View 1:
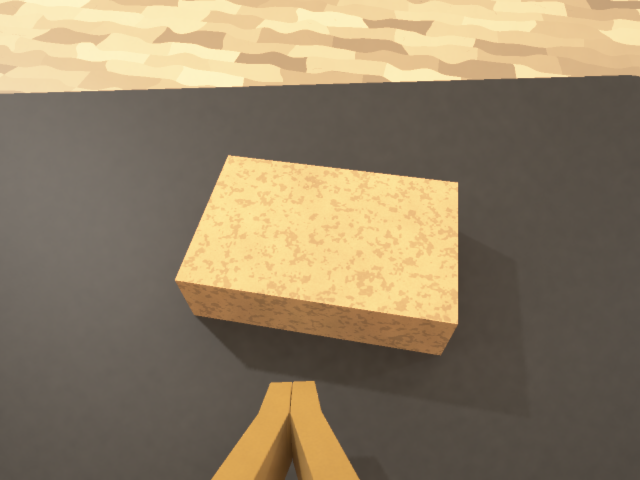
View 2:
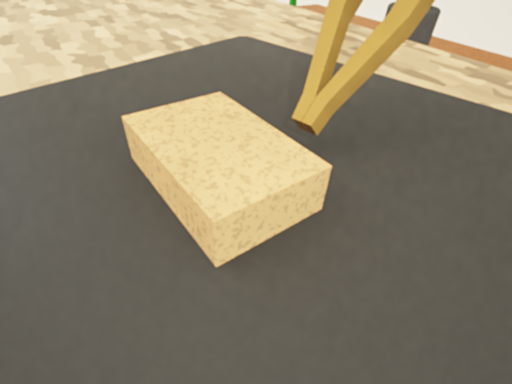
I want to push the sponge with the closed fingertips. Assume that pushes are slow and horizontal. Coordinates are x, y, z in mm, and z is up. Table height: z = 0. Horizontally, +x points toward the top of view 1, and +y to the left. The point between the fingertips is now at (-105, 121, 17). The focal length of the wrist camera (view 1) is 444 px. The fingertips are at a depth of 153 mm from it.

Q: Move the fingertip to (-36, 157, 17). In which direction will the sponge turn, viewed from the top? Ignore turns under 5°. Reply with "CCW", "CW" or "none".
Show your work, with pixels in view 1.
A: The push goes from (293, 404) to (217, 241).
In view 1, it goes mostly up.
The center of mass is at (327, 248).
The push's line passes left of the center of mass.
Pushing up, left of the center of mass, turns it clockwise.
Answer: CW
